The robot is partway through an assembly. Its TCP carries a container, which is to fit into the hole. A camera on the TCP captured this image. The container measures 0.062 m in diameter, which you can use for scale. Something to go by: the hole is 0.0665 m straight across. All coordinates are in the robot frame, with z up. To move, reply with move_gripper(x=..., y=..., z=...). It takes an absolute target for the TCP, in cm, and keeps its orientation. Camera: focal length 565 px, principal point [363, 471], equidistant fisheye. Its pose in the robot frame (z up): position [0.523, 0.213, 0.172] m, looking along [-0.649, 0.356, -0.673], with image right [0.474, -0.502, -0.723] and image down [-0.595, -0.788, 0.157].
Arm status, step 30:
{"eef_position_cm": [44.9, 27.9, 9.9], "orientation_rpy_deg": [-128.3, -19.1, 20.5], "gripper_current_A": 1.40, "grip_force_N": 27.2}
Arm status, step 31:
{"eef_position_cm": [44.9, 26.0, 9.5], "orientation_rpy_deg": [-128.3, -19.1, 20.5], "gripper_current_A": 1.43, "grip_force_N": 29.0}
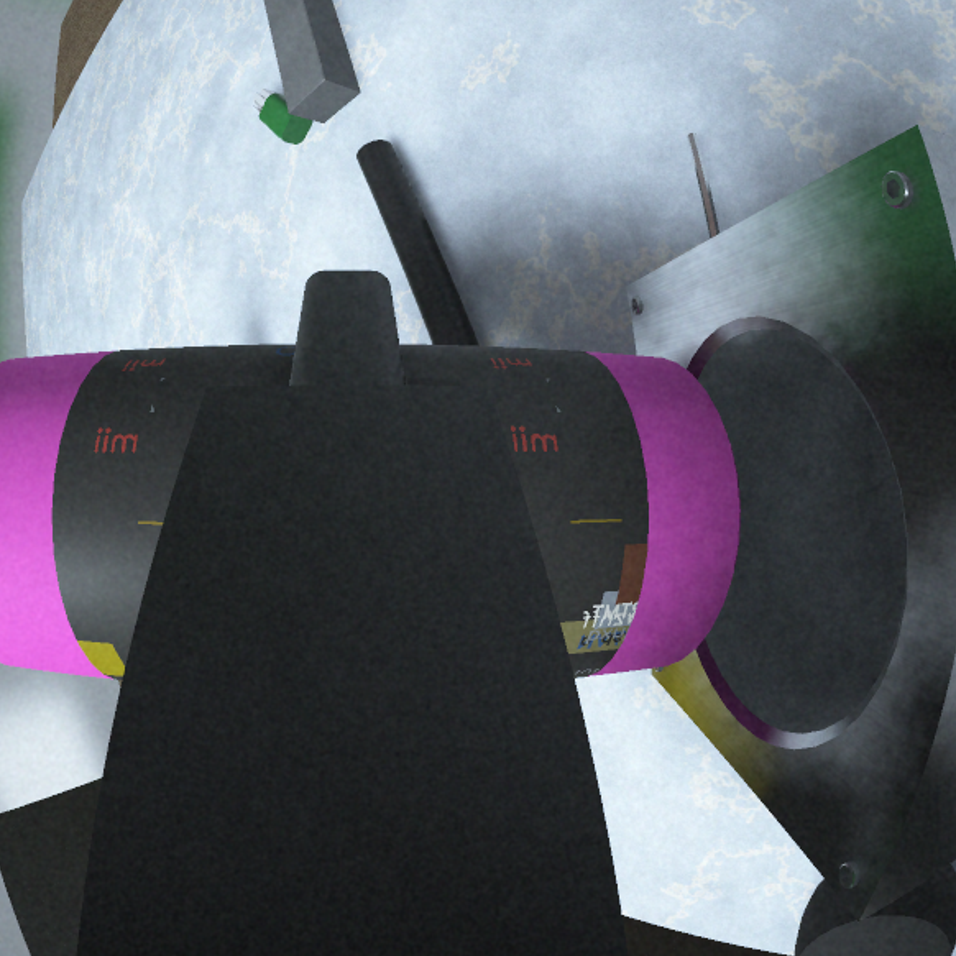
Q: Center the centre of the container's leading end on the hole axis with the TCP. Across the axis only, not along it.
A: move_gripper(x=46.4, y=24.9, z=11.5)
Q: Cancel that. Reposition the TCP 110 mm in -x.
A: move_gripper(x=33.9, y=26.0, z=9.5)
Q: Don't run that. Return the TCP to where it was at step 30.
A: move_gripper(x=44.9, y=27.9, z=9.9)
